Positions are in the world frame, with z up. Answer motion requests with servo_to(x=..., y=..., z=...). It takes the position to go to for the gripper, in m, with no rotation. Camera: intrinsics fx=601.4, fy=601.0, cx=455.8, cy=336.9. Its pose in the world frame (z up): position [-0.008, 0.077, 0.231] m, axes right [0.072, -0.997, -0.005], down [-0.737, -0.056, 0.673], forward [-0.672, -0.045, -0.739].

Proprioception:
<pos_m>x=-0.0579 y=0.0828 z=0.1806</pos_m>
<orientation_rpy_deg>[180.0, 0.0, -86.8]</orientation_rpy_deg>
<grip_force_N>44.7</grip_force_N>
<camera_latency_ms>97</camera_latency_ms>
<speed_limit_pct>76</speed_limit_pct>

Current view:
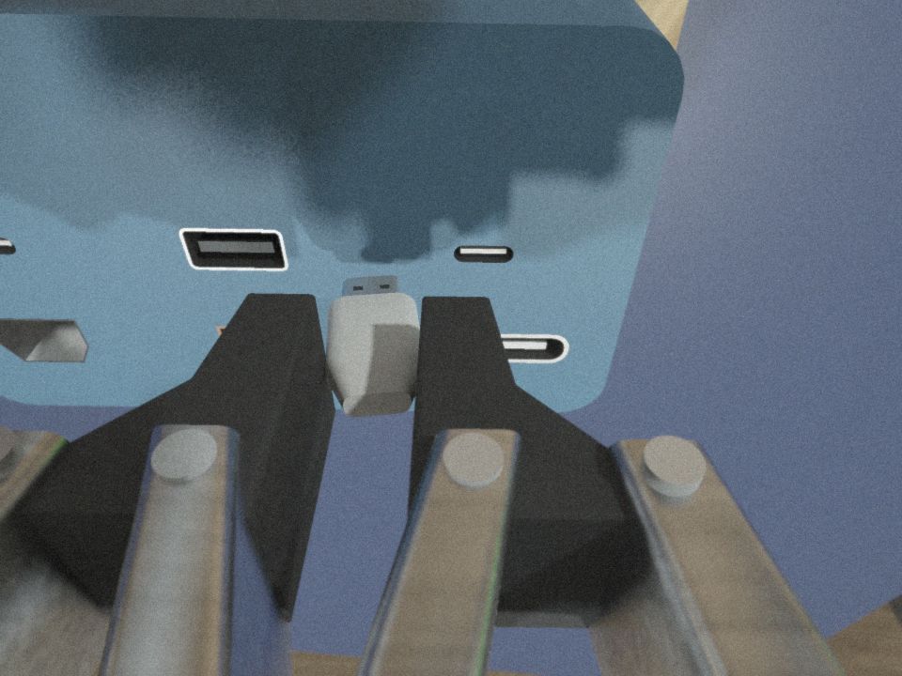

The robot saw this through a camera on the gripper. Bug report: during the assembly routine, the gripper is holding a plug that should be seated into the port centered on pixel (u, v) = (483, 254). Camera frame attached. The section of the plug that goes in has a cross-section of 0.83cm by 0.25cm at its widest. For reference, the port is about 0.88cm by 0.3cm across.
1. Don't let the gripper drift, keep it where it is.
servo_to(x=-0.0579, y=0.0828, z=0.1806)
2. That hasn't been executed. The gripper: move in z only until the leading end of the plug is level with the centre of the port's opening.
servo_to(x=-0.0579, y=0.0828, z=0.1764)
